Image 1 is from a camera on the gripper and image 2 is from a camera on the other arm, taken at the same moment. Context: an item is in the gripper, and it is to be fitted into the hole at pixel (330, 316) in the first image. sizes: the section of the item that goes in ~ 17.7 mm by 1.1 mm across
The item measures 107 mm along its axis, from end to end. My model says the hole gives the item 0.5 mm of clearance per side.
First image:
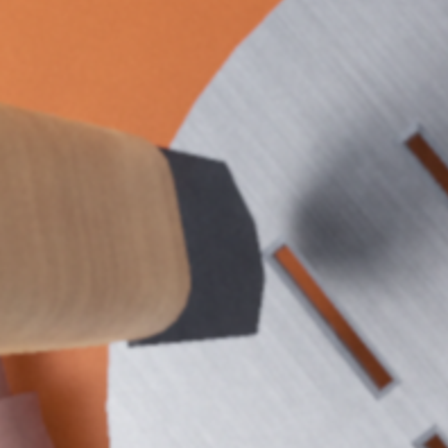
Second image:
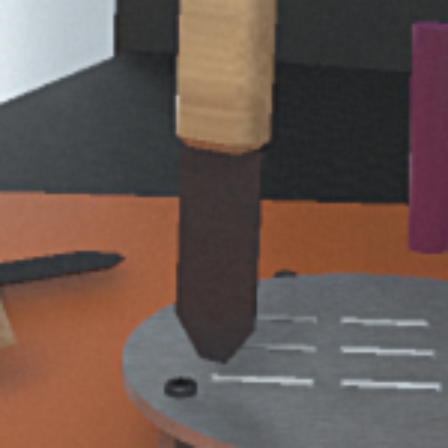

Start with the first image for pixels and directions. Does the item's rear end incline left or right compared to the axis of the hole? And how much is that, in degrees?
0°

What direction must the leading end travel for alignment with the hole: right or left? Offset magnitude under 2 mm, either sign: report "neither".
right

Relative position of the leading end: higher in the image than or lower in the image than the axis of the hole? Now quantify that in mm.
higher, 6.9 mm

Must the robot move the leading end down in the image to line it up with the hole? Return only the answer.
yes

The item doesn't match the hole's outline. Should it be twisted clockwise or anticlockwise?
anticlockwise

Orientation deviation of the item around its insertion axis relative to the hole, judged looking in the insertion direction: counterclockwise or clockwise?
clockwise
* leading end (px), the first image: (258, 250)
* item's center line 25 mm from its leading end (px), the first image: (183, 245)
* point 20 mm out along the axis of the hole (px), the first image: (280, 319)
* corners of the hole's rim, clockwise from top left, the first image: (268, 254), (282, 242), (393, 380), (378, 392)
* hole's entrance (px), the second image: (261, 380)
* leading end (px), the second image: (213, 361)
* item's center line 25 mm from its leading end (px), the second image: (218, 237)
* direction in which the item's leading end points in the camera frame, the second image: [-0.07, 0.98, 0.18]
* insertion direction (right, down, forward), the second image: [-0.07, 0.98, 0.18]
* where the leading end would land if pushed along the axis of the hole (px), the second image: (212, 380)
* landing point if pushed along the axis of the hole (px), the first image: (268, 251)
